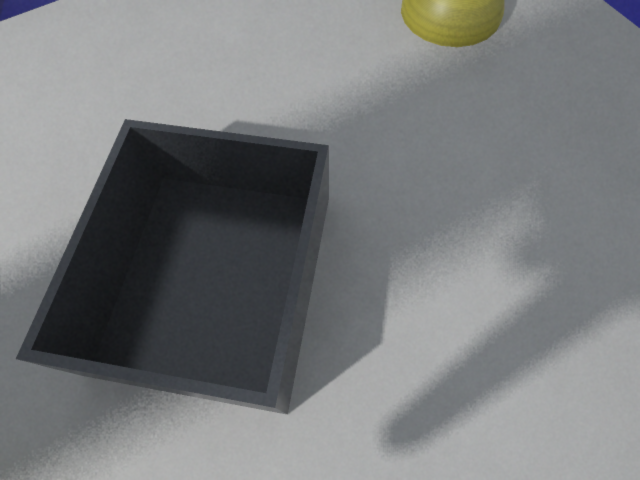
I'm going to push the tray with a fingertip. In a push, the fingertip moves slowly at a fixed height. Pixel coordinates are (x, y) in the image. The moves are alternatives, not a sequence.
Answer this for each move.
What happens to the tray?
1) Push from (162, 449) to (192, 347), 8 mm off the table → It slides along with almost no turn.
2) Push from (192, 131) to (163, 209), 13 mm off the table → It slides, and turns counterclockwise by about 15° (seen from above).
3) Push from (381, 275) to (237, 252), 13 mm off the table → It slides, and turns counterclockwise by about 15° (seen from above).
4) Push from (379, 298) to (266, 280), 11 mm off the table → It slides along with almost no turn.
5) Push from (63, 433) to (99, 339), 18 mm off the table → It slides, and turns clockwise by about 10° (seen from above).
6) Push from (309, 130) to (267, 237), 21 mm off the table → It slides, and turns clockwise by about 15° (seen from above).
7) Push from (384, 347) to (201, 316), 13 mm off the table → It slides, and turns clockwise by about 25° (seen from above).
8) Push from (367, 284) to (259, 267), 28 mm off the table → It slides along with almost no turn.
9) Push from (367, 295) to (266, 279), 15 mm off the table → It slides along with almost no turn.
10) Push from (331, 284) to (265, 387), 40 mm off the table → It slides, and turns clockwise by about 10° (seen from above).
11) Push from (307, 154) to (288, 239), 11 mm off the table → It slides, and turns clockwise by about 15° (seen from above).
